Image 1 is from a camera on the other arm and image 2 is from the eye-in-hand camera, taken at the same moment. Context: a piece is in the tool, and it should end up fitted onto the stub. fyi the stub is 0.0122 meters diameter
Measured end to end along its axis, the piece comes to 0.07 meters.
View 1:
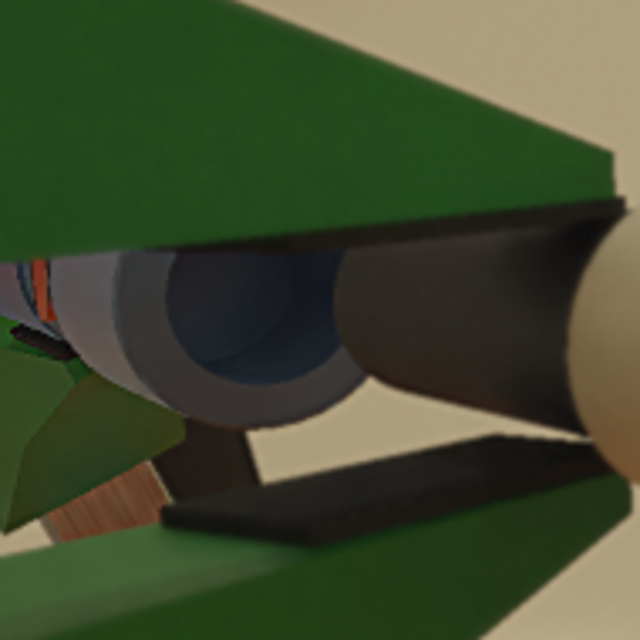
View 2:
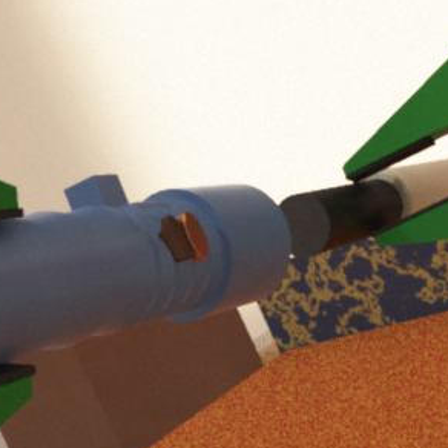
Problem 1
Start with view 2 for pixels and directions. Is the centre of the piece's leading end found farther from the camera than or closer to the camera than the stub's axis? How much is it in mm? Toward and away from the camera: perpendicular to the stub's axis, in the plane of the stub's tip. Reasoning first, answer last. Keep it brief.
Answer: View 2: leading end at (240, 243), stub at (300, 225)
View 1: leading end at (267, 291), stub at (435, 297)
Let g be the gap along the axis, d the offset away from view 2's camera, and s the offset downward in view 2
s ≈ 0.4 mm
In view 2 it looks 10.2 mm out along the axis: 0.5 g + 0.87 d = 10.2
In view 1 it looks 10.9 mm out along the axis: 0.37 g - 0.84 d - 0.41 s = 10.9
Solving: g = 24.5 mm, d = -2.4 mm
Final answer: Closer, 2.4 mm
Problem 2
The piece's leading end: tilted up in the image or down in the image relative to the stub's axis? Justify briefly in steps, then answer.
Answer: Leading end at (240, 243)
30 mm back along its center line: (115, 267)
If it were straight, that would be at (118, 274)
The difference has a component of 7.8 px up in the image
At about 7.5 px/mm, that's 7.8 / 7.5 = 1.0 mm
Its tail end leans asin(1.0 / 30) = 2° that way, so its leading end points down in the image
Final answer: Down
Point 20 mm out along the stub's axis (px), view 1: (322, 280)
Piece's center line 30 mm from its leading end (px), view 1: (145, 258)
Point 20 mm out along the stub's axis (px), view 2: (243, 240)
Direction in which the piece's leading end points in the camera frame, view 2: [0.45, -0.07, 0.89]
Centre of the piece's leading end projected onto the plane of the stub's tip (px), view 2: (311, 224)
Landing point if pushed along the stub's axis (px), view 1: (399, 314)
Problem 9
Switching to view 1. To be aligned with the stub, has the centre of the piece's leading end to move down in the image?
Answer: No
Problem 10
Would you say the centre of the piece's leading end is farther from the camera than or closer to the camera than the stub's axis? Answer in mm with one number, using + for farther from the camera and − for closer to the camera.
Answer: -1.9
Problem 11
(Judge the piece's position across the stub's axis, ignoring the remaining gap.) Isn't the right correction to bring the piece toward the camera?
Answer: No
